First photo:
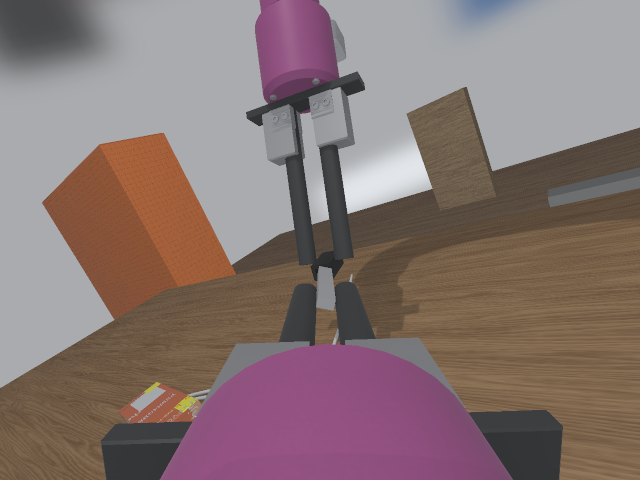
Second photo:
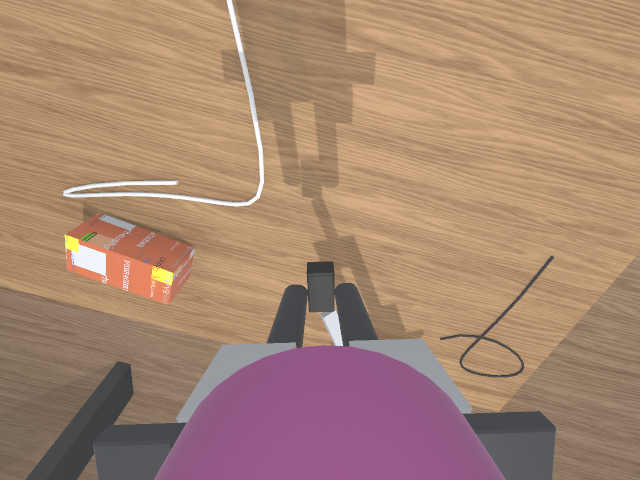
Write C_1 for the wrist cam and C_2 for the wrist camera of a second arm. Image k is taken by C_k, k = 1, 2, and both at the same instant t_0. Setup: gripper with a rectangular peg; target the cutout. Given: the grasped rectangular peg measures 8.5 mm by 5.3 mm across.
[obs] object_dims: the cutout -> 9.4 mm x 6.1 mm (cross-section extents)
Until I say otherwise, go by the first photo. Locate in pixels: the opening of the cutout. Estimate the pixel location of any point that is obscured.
[322, 272]
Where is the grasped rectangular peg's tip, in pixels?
[324, 270]
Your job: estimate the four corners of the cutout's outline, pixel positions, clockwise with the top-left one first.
[314, 269], [327, 267], [329, 275], [317, 277]
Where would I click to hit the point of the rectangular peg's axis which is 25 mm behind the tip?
[325, 280]
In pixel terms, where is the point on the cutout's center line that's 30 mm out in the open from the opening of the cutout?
[307, 292]
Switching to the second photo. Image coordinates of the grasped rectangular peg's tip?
[327, 312]
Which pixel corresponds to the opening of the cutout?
[321, 305]
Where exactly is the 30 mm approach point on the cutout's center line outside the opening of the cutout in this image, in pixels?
[322, 342]
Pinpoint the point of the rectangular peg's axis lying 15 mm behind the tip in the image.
[336, 331]
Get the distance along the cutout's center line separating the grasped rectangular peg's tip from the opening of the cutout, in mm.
4
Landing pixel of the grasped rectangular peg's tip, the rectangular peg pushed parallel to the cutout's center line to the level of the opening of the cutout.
[327, 307]
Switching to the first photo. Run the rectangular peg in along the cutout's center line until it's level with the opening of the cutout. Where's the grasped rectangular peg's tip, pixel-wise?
[326, 268]
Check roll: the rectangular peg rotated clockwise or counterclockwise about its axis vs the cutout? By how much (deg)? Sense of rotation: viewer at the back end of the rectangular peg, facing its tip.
26° clockwise
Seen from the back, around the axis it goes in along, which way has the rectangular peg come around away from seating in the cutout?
Clockwise
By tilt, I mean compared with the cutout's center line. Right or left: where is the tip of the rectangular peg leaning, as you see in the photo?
left
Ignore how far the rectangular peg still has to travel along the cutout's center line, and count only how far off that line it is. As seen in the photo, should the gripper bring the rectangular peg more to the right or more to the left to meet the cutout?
It should bring it more to the left.
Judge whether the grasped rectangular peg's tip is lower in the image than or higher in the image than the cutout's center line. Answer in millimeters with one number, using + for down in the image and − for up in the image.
-3
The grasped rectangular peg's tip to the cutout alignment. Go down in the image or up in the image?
Down
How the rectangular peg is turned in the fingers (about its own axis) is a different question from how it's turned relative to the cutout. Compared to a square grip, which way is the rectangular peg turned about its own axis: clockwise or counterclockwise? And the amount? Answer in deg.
13° clockwise
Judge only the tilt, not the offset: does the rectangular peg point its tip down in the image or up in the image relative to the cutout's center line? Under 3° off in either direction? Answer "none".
Down
